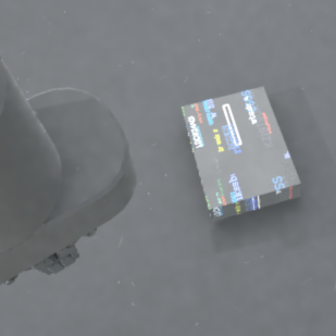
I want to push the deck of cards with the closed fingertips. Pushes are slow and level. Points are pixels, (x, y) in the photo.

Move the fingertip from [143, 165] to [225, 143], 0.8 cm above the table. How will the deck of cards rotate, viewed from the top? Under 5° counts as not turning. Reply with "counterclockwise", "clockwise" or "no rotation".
clockwise

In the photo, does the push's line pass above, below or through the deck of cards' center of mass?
Above it

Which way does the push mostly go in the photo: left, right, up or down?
right
